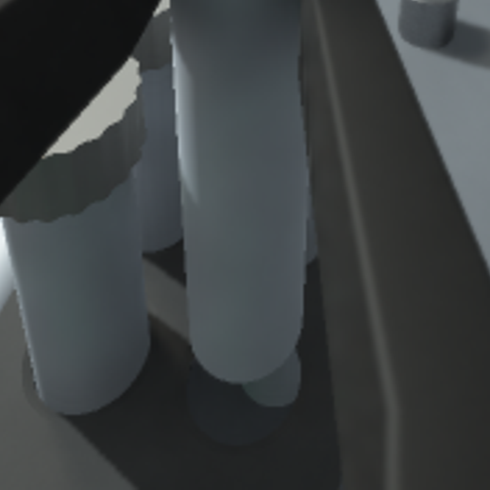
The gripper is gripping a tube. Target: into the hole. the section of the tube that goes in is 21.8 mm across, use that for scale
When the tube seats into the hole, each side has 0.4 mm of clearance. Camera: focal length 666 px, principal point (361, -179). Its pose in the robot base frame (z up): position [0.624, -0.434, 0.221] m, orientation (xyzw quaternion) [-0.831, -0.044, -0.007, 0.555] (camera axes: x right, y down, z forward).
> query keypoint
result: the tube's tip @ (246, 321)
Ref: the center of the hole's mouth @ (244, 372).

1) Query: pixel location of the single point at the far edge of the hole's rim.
(244, 313)

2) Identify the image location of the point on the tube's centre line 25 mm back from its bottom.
(246, 234)

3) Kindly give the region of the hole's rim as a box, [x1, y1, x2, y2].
[186, 312, 300, 442]

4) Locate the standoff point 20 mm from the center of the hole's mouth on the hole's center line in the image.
(243, 308)

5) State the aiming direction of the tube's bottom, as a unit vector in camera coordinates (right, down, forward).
[-0.06, 0.92, 0.38]

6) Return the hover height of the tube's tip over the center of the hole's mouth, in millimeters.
12.5

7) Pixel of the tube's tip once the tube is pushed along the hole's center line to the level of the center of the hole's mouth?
(247, 360)

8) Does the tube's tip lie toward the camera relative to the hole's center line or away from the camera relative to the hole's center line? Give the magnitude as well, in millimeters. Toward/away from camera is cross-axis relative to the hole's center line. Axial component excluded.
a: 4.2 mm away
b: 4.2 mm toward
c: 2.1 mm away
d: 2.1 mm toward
c

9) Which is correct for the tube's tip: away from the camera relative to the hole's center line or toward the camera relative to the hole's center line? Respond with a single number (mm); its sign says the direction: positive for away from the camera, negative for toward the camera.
2.1

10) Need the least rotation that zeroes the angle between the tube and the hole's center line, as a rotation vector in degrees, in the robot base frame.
[0, 0, 0]

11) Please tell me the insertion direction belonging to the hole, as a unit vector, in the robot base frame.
[0.00, 0.00, -1.00]

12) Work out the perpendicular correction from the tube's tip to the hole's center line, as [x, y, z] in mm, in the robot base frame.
[-0.1, -2.2, 0.0]

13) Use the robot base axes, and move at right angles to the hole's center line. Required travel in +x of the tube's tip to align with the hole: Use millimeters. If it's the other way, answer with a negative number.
-0.1

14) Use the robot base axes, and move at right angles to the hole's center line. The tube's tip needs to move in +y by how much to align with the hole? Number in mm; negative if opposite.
-2.2
